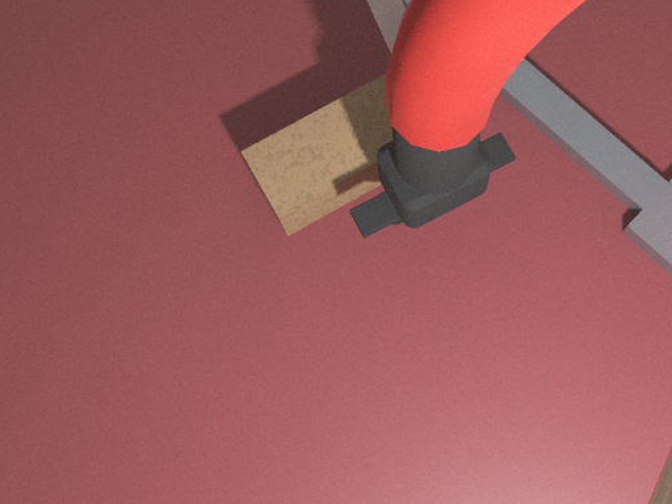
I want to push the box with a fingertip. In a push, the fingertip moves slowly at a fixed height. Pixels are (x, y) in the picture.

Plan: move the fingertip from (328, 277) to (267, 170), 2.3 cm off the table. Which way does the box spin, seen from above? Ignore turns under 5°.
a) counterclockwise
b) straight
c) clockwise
c
